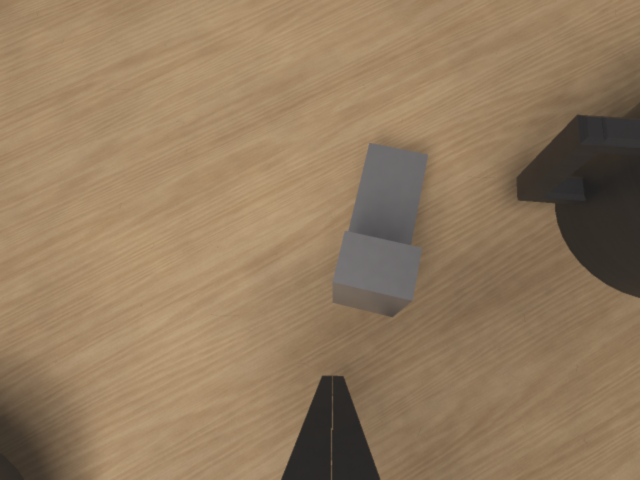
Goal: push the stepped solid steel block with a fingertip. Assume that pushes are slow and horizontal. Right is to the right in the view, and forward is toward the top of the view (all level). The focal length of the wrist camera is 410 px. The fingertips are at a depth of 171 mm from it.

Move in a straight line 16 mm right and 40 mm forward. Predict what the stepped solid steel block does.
It slides along with almost no turn.

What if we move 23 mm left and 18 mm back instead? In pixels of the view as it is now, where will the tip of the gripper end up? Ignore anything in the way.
(276, 428)

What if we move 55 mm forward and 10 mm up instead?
(331, 247)

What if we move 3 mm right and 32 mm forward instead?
(339, 303)

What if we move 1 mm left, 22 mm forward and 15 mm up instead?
(329, 323)
